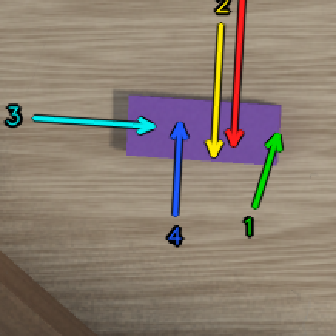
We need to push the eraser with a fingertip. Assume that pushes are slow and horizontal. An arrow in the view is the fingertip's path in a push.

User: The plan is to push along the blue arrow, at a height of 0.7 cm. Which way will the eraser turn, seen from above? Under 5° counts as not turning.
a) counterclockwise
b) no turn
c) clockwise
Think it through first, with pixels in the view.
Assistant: The push goes from (175, 214) to (180, 124).
In the view, it goes mostly up.
The center of mass is at (205, 129).
The push's line passes left of the center of mass.
Pushing up, left of the center of mass, turns it clockwise.
Answer: c
